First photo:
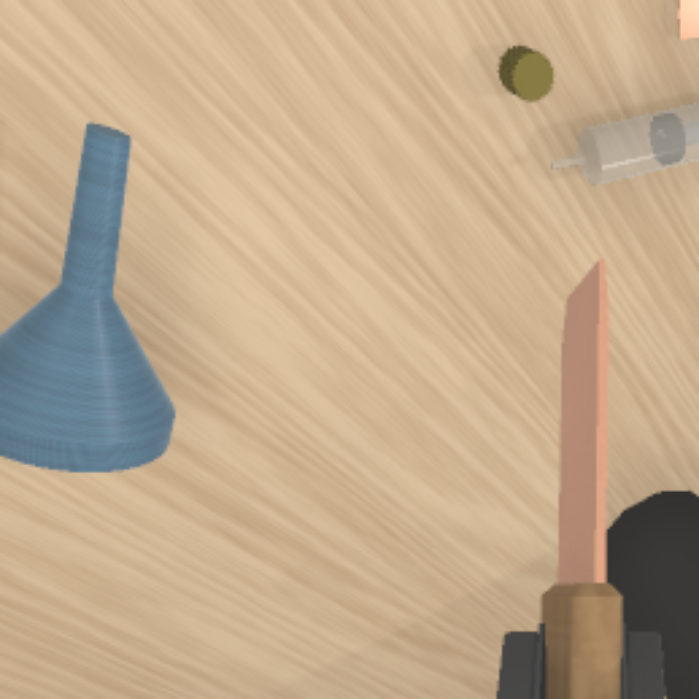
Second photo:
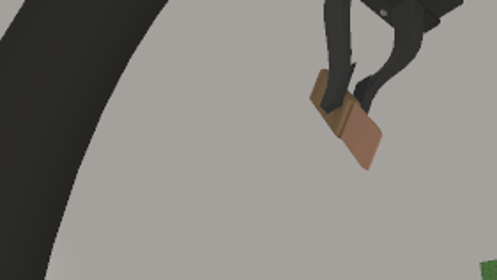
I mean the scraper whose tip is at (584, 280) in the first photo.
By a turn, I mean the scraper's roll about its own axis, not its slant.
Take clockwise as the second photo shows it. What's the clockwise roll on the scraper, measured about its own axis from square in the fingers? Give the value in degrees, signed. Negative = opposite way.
-18
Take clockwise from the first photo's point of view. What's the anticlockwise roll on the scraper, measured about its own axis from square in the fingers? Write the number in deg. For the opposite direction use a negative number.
-18
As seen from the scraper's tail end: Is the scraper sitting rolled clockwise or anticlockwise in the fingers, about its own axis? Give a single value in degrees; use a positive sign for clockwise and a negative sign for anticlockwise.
+18
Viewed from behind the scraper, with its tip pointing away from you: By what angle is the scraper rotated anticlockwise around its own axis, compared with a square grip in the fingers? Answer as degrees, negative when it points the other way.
-18
